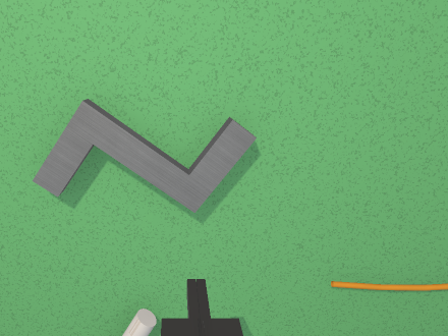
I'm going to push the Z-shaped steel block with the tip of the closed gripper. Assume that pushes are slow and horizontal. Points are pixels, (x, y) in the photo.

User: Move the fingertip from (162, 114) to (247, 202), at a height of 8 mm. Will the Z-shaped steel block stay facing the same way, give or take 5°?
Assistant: No
